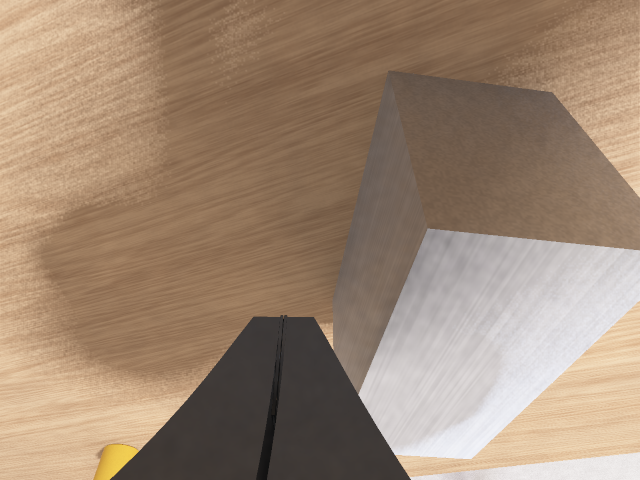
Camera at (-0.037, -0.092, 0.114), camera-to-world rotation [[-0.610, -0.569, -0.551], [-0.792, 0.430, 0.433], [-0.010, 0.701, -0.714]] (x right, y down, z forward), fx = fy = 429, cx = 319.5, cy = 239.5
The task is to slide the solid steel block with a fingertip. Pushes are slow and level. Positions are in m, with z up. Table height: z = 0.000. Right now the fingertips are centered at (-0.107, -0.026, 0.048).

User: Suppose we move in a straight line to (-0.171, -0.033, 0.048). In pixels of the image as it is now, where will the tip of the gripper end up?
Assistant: (425, 403)

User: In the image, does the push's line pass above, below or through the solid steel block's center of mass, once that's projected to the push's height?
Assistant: Below it

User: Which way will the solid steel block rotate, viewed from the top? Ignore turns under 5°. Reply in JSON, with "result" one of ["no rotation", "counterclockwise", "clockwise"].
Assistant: {"result": "counterclockwise"}
